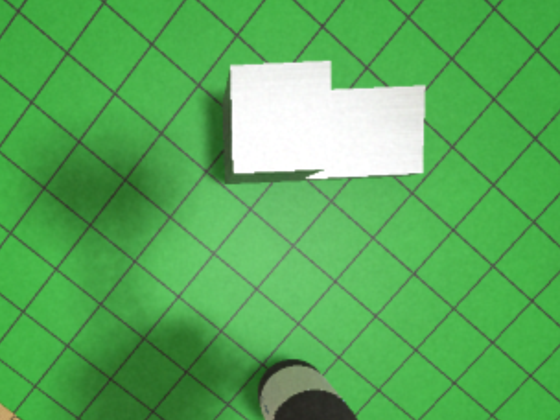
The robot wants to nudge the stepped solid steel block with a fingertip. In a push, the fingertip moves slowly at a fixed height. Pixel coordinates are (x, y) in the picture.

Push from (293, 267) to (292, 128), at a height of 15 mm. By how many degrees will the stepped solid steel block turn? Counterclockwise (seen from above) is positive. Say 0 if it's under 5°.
0
